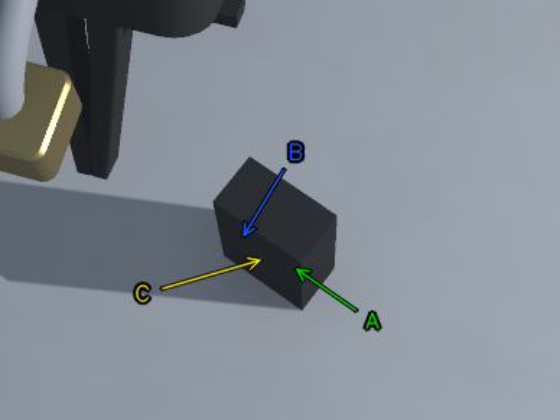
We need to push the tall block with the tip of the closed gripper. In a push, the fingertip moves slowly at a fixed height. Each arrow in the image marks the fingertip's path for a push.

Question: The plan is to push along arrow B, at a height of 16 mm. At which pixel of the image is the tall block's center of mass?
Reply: [277, 236]

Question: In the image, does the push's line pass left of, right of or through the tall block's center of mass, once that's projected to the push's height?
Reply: Left of it

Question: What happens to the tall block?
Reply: It slides, and turns counterclockwise by about 35° (seen from above).
